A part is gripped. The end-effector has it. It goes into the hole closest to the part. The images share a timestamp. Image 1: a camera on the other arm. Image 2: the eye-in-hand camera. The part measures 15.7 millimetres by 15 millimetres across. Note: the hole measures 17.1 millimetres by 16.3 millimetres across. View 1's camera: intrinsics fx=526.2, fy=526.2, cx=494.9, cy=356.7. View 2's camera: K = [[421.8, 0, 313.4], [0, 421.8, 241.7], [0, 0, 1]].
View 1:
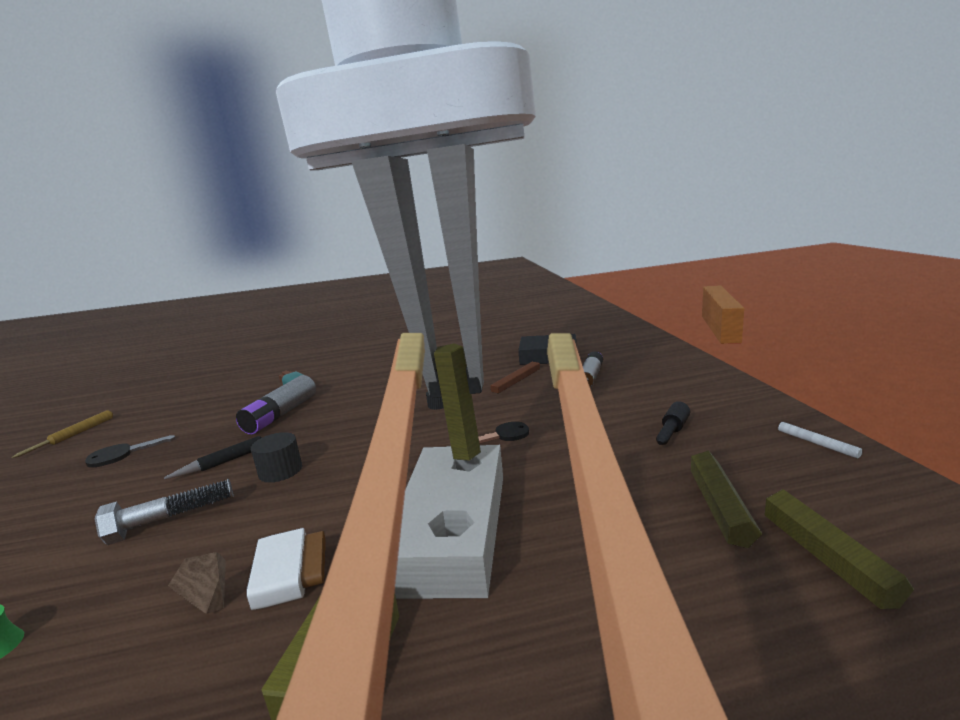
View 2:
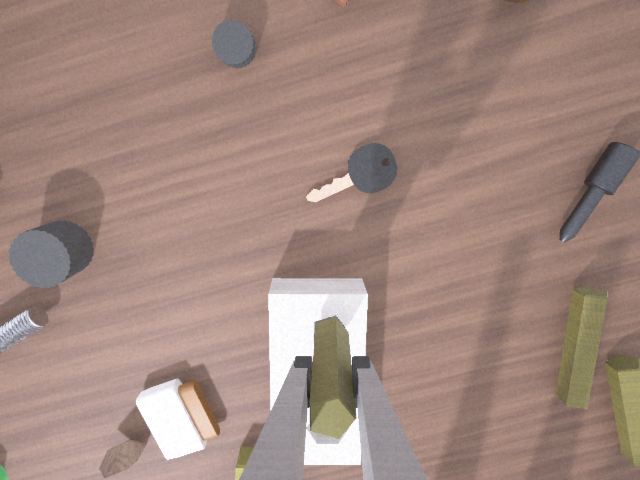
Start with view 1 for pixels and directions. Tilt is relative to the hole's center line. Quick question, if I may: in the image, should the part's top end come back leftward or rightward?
It should come back 2.6° rightward.

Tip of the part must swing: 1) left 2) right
1

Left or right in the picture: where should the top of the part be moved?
Right

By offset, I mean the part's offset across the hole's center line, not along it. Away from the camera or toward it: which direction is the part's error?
Away from the camera.

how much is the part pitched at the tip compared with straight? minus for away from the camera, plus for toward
+1.6°
